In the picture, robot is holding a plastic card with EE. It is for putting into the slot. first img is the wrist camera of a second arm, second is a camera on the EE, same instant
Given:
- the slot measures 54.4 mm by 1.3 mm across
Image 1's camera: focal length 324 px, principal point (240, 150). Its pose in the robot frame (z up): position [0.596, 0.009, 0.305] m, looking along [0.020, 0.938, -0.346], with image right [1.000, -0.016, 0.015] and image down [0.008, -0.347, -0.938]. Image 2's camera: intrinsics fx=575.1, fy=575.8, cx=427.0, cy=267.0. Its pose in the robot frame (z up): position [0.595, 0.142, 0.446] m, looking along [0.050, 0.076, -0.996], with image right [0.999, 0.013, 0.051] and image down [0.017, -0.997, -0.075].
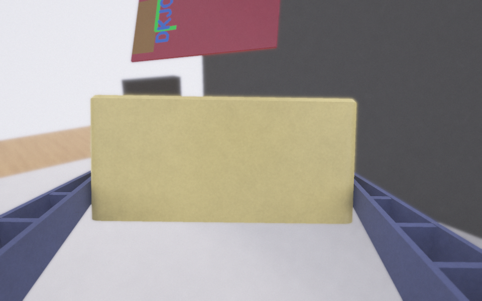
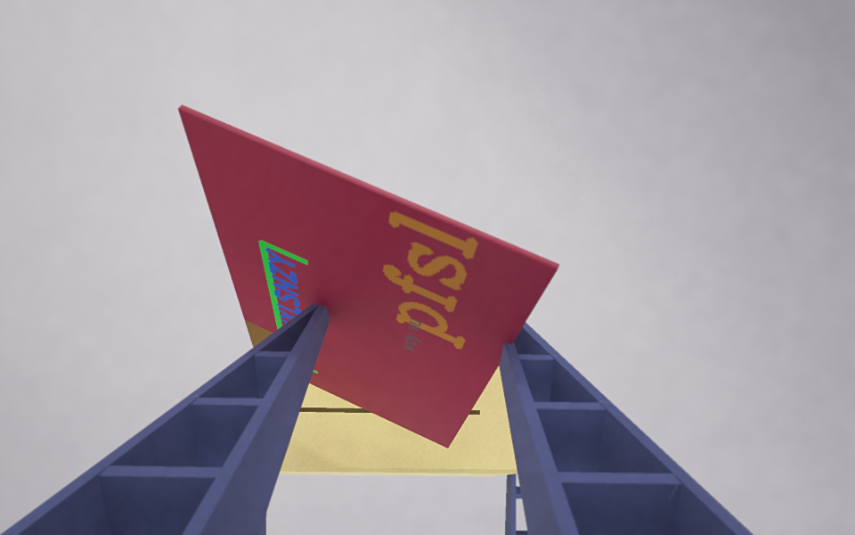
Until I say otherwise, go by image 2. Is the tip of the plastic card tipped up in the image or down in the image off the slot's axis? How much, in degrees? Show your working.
Tip at (351, 401)
50 mm back along its center line: (355, 311)
If it were straight, that would be at (332, 359)
The difference has a component of 50.2 px up in the image
At about 5.52 px/mm, that's 50.2 / 5.52 = 9.1 mm
Its tail end leans asin(9.1 / 50) = 10° that way, so its tip points down in the image
Final answer: down, 10°
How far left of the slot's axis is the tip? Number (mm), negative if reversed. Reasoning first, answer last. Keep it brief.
Tip at (351, 401), slot at (382, 410)
Gap along the axis ≈ 14.6 mm
Pushed straight in, it lands at (354, 409)
Its miss has a component of 28.3 px left
Scale that way ≈ 3.61 px/mm
Offset = 28.3 / 3.61 = 7.8 mm
Final answer: 7.8
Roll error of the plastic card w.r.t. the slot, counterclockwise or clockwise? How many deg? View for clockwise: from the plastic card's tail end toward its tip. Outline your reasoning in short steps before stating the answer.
Across its tip, its midline runs from (262, 359) to (443, 444)
Matched to the slot, that would run from (247, 398) to (450, 404)
So it's rolled about 24° clockwise
Final answer: clockwise, 24°
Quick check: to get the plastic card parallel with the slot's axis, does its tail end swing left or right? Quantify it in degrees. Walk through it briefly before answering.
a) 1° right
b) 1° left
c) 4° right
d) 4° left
Tip at (351, 401)
50 mm back along its center line: (355, 311)
If it were straight, that would be at (332, 359)
The difference has a component of 20.0 px right
At about 5.68 px/mm, that's 20.0 / 5.68 = 3.5 mm
Its tail end leans asin(3.5 / 50) = 4° that way, so its tip points left
Final answer: d
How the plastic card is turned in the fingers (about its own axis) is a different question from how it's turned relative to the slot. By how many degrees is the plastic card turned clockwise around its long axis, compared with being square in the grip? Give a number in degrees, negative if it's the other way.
22
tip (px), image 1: (196, 55)
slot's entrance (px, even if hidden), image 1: (220, 101)
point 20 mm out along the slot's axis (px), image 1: (220, 39)
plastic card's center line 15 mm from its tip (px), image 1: (201, 12)
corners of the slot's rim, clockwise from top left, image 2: (288, 407), (476, 410), (476, 414), (287, 411)
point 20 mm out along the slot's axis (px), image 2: (381, 400)
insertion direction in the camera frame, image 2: [-0.06, 0.36, 0.93]
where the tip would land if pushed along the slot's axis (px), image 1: (196, 101)
